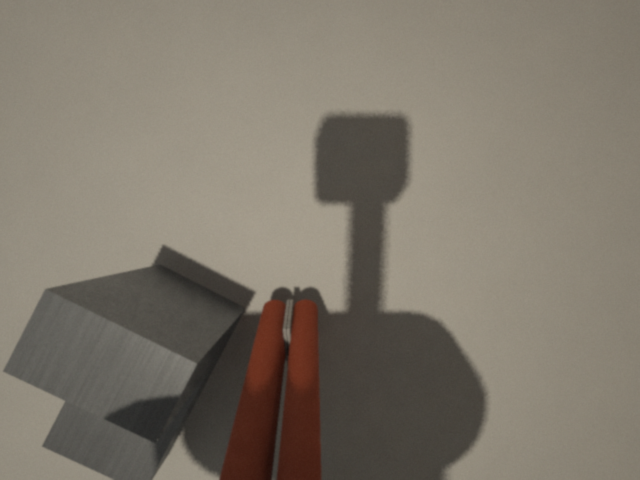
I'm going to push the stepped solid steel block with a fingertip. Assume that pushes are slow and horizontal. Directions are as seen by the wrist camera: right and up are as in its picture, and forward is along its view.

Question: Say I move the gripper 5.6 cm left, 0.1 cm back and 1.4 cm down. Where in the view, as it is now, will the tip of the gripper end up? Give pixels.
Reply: (169, 349)

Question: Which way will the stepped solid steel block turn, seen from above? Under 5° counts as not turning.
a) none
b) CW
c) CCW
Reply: c

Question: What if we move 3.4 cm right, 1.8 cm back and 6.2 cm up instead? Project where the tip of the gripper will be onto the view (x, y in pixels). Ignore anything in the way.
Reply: (371, 174)
